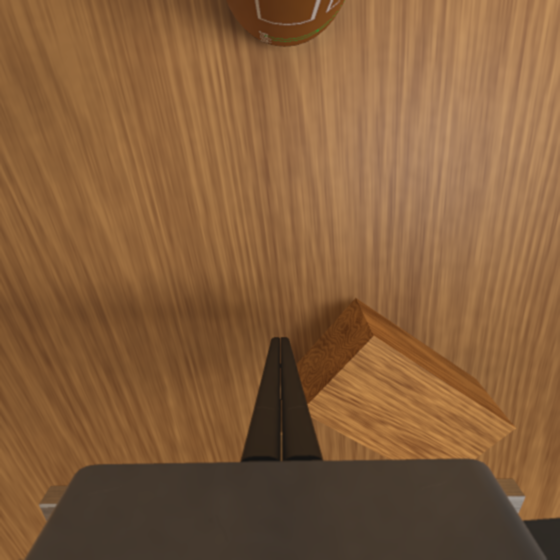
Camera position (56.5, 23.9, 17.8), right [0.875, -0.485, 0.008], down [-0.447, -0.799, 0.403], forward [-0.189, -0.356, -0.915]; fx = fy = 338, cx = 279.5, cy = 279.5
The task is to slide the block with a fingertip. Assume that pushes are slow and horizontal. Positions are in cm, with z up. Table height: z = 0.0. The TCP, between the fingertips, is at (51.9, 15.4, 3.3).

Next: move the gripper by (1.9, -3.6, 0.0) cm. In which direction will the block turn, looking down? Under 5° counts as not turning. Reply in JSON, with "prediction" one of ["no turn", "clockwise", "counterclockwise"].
{"prediction": "no turn"}

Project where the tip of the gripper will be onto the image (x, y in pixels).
(343, 375)

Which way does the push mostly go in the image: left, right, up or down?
right

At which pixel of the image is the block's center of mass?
(398, 393)

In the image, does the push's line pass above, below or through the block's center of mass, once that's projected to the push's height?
Through it

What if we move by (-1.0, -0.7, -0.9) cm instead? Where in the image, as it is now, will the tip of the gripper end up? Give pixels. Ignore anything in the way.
(270, 347)

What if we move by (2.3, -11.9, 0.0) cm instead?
(405, 465)

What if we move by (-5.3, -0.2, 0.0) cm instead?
(195, 382)
